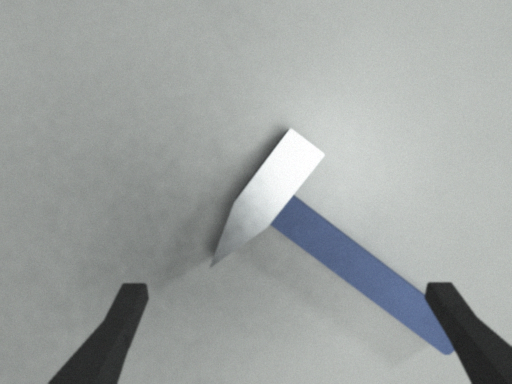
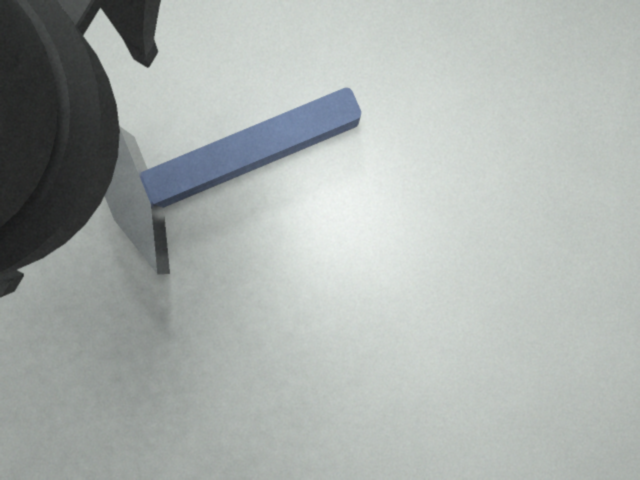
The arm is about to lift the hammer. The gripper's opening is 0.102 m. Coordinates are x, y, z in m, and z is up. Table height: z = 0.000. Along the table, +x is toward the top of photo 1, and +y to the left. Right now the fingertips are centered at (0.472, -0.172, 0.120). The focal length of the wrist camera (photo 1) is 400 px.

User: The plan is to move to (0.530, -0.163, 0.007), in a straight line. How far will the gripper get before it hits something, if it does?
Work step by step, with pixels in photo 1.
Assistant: Path of the gripper's tip: (286, 290) to (260, 132)
Height above the table: 0.120 m to 0.007 m
Nothing is in the way.
Answer: All the way

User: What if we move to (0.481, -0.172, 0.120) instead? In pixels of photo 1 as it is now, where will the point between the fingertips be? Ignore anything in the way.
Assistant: (285, 268)

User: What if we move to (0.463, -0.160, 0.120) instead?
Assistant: (255, 313)

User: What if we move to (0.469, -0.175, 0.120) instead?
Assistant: (294, 298)

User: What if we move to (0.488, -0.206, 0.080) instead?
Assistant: (354, 224)
